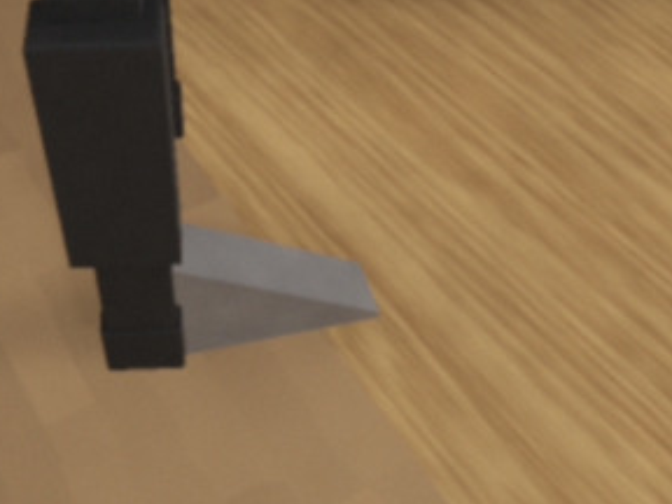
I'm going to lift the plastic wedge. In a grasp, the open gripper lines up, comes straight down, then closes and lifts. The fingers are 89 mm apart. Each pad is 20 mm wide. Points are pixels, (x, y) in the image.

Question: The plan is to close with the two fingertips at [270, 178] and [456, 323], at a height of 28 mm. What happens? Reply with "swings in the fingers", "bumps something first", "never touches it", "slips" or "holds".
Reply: never touches it
